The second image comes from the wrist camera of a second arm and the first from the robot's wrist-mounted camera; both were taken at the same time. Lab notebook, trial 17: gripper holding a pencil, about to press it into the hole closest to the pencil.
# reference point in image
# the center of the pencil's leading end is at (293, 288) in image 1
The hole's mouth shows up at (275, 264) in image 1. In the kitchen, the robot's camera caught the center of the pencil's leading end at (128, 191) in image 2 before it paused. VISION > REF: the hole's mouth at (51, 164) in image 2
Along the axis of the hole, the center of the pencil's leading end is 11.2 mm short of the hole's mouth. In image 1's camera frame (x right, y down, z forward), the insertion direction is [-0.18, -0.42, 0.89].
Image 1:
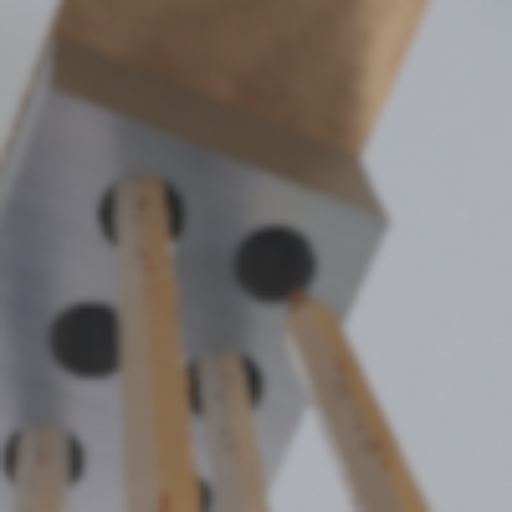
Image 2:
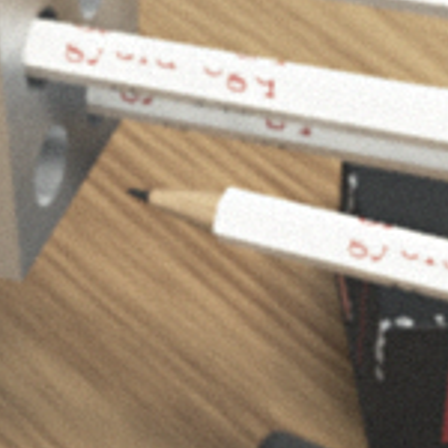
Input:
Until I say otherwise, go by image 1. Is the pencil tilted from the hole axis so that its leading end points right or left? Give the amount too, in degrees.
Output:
Left, 3°

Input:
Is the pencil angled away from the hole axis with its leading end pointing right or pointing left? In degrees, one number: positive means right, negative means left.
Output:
-3

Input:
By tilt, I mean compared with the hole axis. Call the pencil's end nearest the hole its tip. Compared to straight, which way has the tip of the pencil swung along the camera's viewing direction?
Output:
Toward the camera

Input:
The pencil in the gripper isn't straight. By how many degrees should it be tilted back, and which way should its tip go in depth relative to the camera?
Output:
2°, tip away from the camera
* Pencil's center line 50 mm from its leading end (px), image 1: (370, 464)
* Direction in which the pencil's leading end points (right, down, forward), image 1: [-0.23, -0.43, 0.87]
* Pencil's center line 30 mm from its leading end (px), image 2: (347, 245)
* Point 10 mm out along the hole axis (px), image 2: (122, 178)
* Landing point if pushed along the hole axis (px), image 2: (48, 175)
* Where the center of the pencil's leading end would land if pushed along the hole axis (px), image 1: (285, 259)
